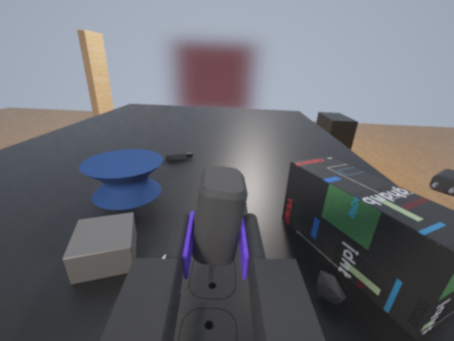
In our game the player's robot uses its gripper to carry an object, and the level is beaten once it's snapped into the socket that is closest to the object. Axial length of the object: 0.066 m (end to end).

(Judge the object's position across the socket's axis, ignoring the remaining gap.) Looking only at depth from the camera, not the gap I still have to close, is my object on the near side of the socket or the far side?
It's on the near side.
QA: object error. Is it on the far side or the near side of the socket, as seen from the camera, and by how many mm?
Near side, 7 mm
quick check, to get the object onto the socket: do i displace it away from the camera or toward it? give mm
away from the camera, 7 mm
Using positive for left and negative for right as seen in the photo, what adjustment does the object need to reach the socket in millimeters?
-2 mm
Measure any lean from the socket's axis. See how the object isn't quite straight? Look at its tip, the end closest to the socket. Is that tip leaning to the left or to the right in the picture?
Left
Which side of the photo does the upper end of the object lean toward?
The right.
